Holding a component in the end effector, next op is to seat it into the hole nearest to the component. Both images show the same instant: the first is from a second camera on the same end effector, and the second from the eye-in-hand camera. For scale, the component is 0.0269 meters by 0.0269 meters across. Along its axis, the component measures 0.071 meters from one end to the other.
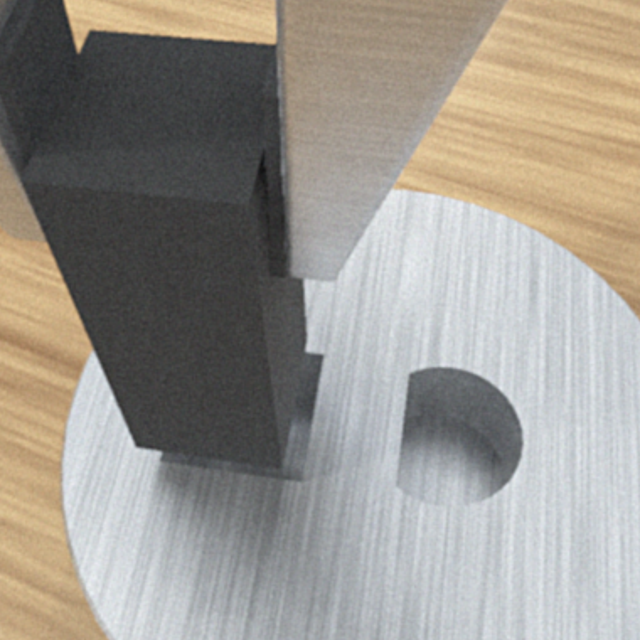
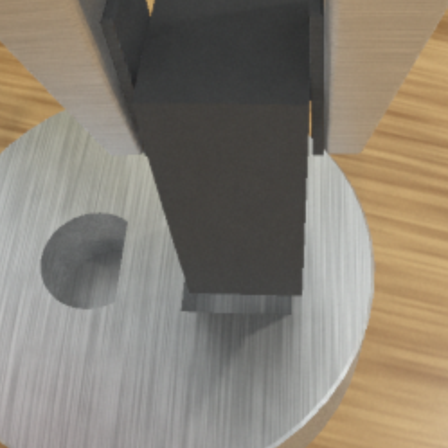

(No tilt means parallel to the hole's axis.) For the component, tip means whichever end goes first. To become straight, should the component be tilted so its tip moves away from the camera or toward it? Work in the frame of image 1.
It should be tilted so its tip moves away from the camera.

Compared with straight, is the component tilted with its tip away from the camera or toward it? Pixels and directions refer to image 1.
It's tilted with its tip toward the camera.

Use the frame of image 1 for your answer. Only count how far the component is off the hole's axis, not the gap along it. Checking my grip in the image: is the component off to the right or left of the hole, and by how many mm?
Left, 3.1 mm

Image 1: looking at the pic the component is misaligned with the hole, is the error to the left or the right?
to the left

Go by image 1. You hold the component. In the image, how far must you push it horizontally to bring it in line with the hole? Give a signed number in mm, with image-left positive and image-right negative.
-3.1 mm
